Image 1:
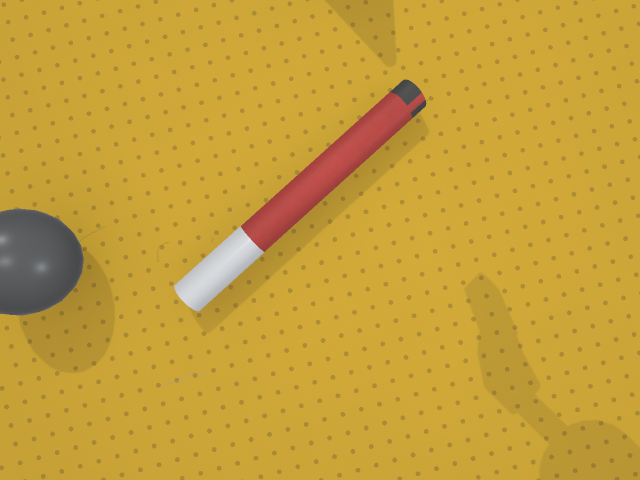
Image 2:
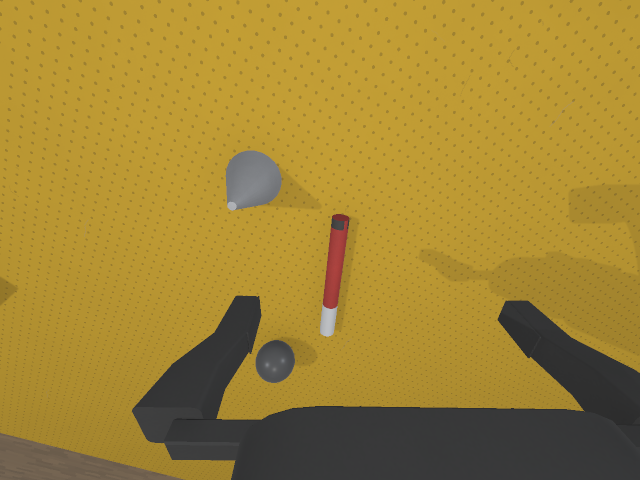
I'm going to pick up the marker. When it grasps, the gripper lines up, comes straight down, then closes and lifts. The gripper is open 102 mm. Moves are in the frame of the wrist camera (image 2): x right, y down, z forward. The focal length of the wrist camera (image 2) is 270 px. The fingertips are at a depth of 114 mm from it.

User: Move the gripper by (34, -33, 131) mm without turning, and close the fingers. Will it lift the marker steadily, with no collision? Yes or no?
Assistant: No

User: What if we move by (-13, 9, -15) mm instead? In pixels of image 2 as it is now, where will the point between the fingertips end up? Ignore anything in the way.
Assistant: (355, 342)

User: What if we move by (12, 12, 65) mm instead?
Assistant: (377, 301)
